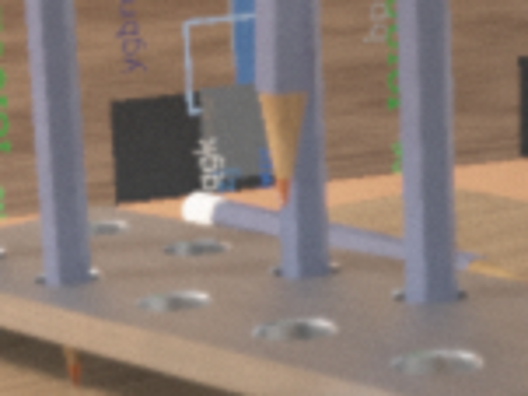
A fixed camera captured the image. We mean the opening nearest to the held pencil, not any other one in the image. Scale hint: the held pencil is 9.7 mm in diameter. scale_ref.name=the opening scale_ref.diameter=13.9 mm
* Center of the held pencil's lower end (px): (284, 206)
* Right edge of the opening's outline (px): (334, 328)
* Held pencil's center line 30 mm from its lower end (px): (283, 37)
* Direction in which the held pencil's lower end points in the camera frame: [0.05, 0.97, 0.25]
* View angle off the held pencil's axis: 77°
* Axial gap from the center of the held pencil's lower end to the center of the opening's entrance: 23 mm
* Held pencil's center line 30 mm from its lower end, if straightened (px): (276, 37)
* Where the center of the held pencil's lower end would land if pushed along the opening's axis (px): (289, 329)
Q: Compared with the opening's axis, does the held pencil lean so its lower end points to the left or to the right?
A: Left
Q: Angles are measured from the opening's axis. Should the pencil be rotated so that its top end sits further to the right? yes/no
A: no
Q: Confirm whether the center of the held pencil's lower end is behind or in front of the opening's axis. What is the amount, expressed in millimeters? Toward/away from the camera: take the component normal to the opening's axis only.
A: Can't tell exactly from this view: probably between 6 mm in front and 5 mm behind. I'd look again from closer, or from another side.
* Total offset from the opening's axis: 1 mm
